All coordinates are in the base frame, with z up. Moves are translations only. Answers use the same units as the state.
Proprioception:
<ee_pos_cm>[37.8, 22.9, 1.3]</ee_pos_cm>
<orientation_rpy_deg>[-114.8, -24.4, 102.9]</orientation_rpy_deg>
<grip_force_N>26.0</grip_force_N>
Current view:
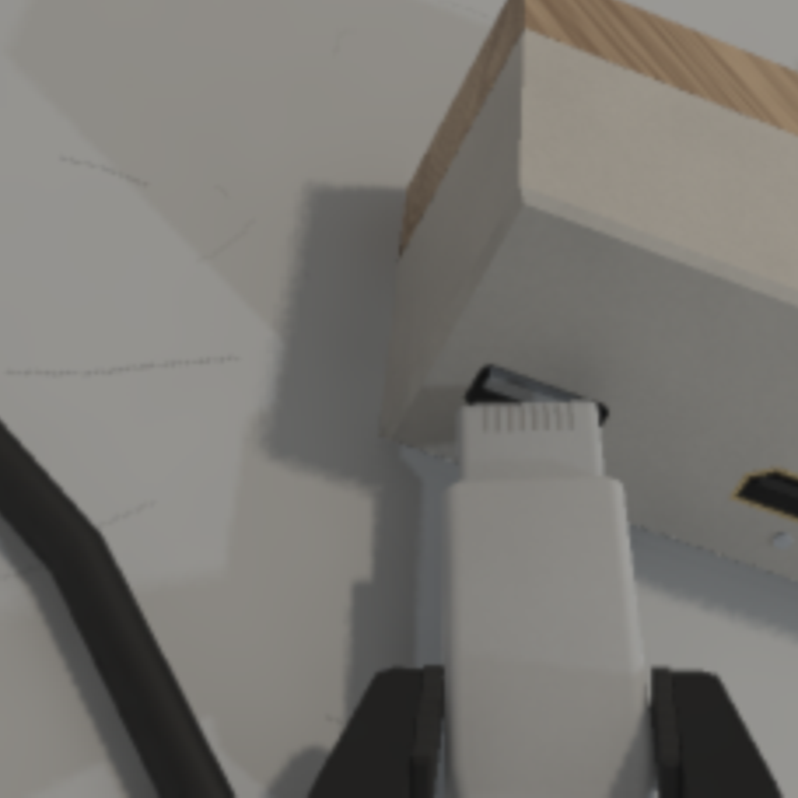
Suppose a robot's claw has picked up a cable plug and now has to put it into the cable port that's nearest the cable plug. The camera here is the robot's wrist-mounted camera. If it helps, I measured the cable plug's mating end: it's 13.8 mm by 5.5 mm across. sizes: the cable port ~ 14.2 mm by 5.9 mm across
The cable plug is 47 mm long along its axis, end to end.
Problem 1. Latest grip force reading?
26.0 N
